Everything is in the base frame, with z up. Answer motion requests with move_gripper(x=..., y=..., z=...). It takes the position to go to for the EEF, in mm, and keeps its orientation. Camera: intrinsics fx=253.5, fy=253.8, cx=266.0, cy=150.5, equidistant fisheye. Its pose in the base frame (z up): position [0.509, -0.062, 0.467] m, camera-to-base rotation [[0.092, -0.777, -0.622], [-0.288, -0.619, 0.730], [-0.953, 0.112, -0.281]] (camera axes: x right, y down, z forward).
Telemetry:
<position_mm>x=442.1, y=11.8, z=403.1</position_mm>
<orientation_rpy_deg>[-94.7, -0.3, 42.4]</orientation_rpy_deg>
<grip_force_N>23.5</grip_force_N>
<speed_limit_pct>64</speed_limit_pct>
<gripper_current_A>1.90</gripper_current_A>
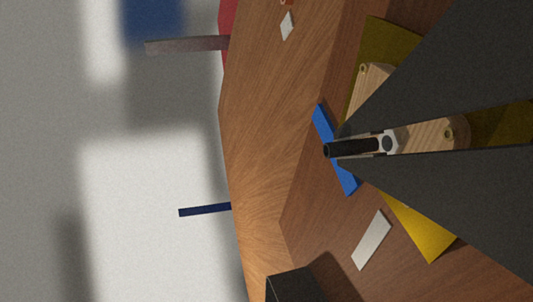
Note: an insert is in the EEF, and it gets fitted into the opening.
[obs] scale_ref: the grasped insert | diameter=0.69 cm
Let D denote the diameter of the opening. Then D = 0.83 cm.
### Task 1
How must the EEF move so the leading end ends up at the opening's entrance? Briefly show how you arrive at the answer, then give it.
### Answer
Now at x=442.1, y=11.8, z=403.1
Move by x=-0.6, y=0.1, z=-8.4
x: 442.1 - 0.6 = 441.5
y: 11.8 + 0.1 = 11.9
z: 403.1 - 8.4 = 394.7
=> move_gripper(x=441.5, y=11.9, z=394.7)
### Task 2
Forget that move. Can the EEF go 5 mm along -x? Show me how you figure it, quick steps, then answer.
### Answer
Now at x=442.1, y=11.8, z=403.1
Move by x=-5.0, y=0.0, z=0.0
x: 442.1 - 5.0 = 437.1
y: 11.8 + 0.0 = 11.8
z: 403.1 + 0.0 = 403.1
=> move_gripper(x=437.1, y=11.8, z=403.1)
